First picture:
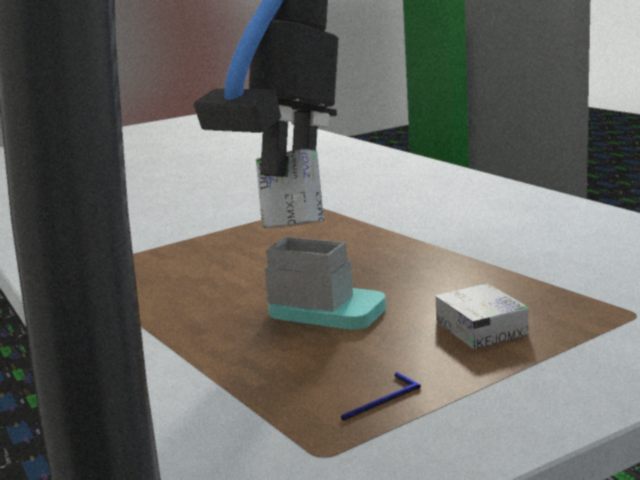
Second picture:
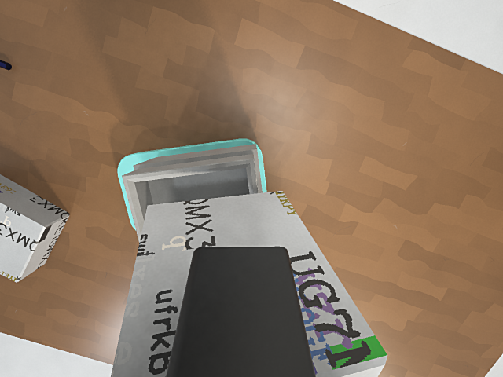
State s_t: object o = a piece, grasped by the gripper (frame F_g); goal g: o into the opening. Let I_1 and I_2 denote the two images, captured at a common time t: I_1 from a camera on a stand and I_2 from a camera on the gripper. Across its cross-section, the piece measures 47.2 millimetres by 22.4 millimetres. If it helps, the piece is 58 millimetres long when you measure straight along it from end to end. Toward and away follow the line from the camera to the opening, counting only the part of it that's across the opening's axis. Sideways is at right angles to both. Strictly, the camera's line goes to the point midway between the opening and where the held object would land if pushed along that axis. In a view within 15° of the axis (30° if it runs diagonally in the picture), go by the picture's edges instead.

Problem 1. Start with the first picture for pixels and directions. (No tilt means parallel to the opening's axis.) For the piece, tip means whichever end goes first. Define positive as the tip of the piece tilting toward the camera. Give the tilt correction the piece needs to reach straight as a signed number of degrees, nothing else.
-21
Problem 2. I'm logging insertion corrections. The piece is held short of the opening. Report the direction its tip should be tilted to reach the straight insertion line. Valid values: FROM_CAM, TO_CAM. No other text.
FROM_CAM
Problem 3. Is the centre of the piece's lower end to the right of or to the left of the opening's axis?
Left
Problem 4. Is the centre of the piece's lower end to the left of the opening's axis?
Yes
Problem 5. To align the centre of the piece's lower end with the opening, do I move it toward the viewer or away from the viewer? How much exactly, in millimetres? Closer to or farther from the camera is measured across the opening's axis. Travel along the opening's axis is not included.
9.6 mm toward
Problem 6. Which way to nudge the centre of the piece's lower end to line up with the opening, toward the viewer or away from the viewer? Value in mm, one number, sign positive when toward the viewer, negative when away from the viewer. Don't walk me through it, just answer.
9.6
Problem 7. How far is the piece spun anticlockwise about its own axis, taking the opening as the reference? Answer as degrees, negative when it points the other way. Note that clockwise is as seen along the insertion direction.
-7
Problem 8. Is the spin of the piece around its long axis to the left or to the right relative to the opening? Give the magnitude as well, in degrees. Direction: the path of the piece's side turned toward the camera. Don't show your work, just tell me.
7° left
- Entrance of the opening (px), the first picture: [305, 245]
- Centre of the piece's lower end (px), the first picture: [292, 224]
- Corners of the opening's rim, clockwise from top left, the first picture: [272, 247], [287, 238], [339, 243], [326, 253]
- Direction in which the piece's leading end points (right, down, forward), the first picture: [0.10, 0.99, -0.05]
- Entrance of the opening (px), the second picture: [193, 203]
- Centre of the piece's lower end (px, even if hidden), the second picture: [219, 221]
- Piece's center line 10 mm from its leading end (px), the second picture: [223, 239]
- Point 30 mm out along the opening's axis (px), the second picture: [172, 232]
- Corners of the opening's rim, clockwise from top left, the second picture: [132, 183], [245, 168], [253, 222], [145, 235]
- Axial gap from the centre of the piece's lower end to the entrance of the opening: 15.3 mm
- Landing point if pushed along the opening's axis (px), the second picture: [223, 207]
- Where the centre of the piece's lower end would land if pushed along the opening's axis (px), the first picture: [294, 242]
